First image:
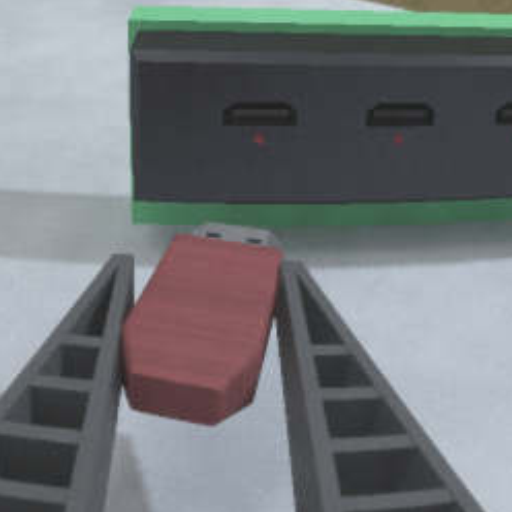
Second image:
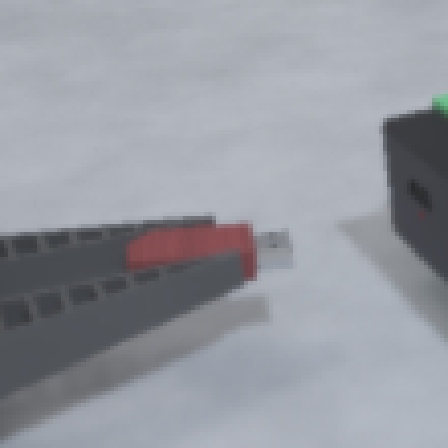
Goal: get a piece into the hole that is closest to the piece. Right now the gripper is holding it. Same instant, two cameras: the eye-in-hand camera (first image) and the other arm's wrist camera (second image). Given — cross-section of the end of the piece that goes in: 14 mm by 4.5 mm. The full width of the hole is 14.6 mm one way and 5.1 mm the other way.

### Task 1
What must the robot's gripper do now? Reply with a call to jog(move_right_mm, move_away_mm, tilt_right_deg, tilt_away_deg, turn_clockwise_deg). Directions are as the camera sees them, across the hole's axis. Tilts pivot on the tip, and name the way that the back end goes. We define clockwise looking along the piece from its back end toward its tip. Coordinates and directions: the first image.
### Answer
jog(6.5, -6.5, 11, 6, -1)
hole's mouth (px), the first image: (260, 114)
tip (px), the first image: (237, 238)
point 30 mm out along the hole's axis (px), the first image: (274, 187)
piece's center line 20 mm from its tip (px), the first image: (210, 308)
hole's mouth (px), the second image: (420, 195)
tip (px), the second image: (291, 246)
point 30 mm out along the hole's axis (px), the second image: (305, 224)
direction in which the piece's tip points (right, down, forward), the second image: [0.97, -0.09, 0.21]
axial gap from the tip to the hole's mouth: 33.0 mm
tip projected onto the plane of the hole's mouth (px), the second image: (414, 214)
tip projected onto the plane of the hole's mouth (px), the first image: (231, 148)
